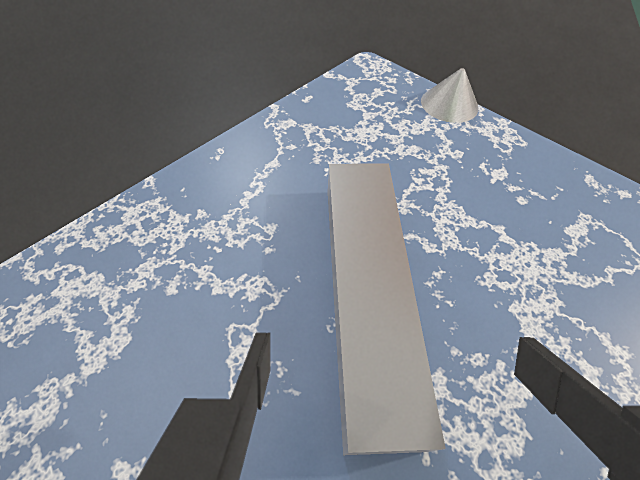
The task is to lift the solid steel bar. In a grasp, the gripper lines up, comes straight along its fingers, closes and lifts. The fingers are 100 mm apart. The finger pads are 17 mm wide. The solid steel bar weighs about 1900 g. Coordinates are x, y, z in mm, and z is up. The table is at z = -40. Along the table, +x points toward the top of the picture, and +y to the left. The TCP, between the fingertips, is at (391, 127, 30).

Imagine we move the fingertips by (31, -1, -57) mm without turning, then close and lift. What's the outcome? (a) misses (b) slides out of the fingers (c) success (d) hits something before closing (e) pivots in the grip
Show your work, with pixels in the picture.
Open fingertips: (286, 325) and (455, 328)
Their height above the table: 13 mm
Way in: clear.
The fingers overlap it by 34 mm from their tips.
Width at the pads: 44 mm
Once gripped, the pads press on it head-on.
Weight: about 1900 g
Center of mass: (369, 284)
That's more twist than the pads can resist.
Answer: e

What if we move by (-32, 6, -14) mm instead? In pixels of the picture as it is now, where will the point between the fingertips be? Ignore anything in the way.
(382, 448)

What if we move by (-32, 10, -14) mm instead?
(371, 446)
